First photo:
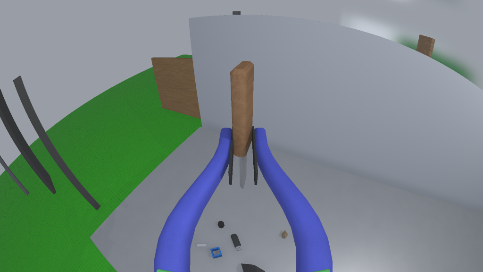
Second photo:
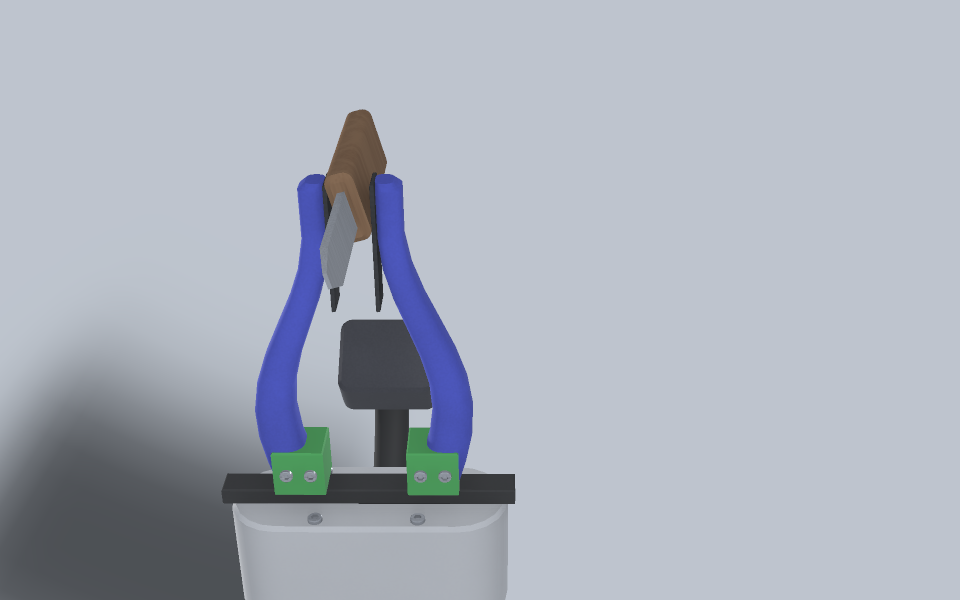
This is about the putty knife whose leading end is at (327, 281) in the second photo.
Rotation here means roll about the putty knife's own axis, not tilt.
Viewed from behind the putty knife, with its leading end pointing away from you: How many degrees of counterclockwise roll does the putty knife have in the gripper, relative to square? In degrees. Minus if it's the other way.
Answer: -15
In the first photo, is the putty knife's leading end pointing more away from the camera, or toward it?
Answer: Away
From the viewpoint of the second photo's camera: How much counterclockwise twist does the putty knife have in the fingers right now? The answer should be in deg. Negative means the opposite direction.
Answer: 15
